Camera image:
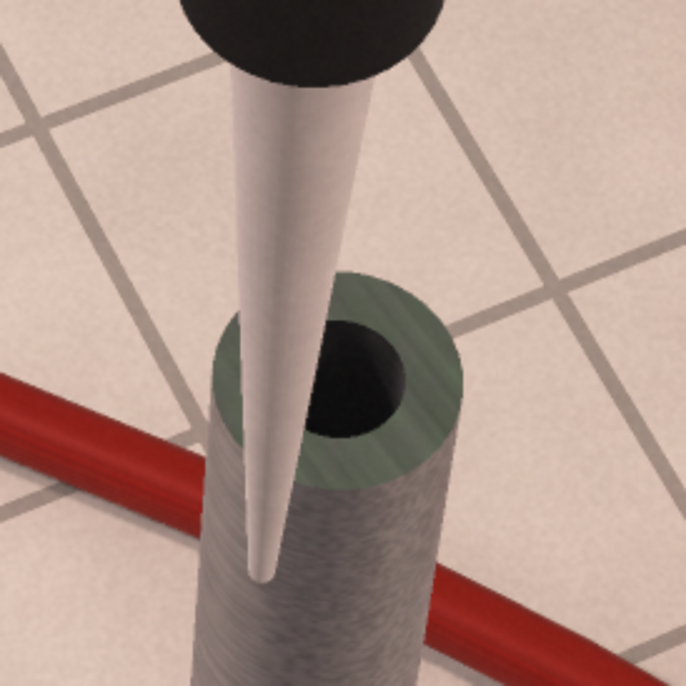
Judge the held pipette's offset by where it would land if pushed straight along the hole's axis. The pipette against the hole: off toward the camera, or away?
toward the camera
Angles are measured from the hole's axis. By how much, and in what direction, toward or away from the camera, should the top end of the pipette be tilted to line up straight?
2° away from the camera
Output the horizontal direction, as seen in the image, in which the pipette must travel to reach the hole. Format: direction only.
right
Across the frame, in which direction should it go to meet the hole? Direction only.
right
